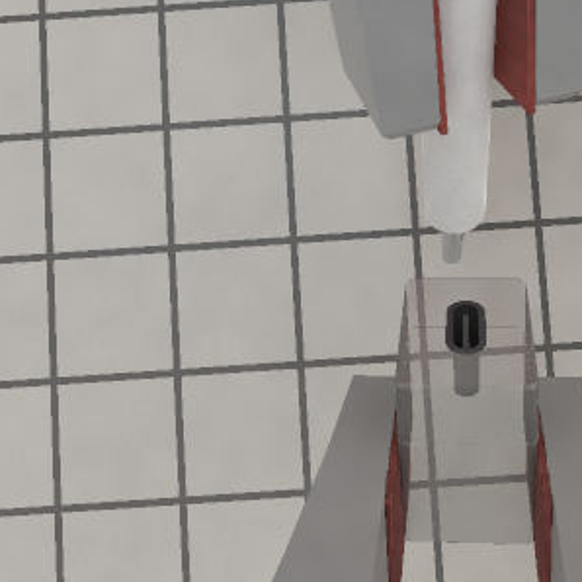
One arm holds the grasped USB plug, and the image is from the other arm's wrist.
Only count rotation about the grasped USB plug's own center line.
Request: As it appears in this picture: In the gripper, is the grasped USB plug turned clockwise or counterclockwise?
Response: clockwise
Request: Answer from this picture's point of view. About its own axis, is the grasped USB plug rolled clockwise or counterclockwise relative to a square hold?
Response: clockwise
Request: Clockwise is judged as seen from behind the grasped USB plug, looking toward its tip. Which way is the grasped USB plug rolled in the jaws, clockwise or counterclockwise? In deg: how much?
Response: clockwise, 29 degrees
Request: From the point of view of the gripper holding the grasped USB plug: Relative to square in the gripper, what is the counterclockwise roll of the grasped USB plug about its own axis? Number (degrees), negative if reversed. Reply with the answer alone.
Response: -29
